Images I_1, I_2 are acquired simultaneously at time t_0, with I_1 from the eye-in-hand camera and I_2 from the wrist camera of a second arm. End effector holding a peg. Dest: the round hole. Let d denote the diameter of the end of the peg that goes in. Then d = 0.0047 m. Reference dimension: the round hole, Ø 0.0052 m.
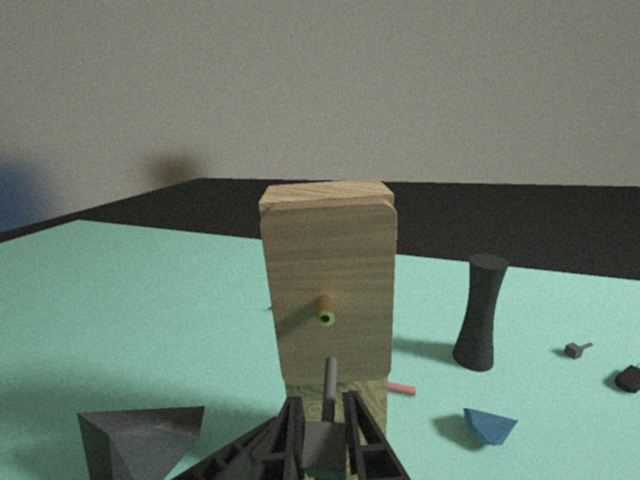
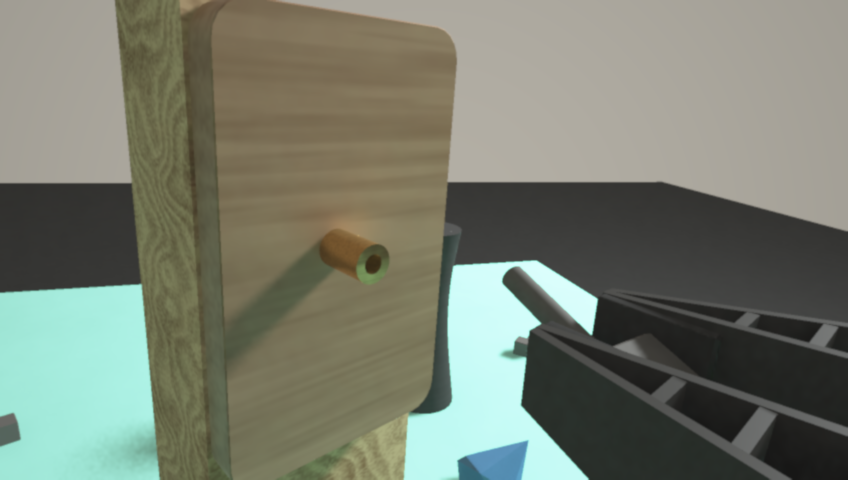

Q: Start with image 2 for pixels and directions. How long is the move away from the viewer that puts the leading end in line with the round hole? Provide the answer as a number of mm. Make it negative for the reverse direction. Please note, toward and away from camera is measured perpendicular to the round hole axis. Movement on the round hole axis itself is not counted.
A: 3.0
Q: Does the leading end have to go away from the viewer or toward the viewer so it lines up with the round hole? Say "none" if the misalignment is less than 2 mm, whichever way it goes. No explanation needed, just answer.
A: away
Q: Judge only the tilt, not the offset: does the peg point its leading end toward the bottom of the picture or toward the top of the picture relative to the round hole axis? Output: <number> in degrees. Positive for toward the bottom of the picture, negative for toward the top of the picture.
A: -21.4
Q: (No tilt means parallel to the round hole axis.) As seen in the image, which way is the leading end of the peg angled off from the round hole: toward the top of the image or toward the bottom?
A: top
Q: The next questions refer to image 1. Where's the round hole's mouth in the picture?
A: [325, 318]
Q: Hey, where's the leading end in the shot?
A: [331, 359]
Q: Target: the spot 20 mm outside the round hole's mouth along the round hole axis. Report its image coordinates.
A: [326, 344]
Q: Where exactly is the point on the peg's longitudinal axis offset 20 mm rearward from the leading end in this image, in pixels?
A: [328, 413]
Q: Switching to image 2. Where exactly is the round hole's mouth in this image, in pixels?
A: [373, 264]
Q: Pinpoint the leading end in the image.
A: [510, 274]
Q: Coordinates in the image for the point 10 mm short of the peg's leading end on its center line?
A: [546, 309]
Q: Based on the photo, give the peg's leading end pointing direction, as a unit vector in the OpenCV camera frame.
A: [-0.53, -0.58, 0.62]
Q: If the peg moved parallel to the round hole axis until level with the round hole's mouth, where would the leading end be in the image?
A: [379, 226]
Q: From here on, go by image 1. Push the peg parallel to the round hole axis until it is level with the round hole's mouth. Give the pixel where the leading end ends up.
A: [326, 303]
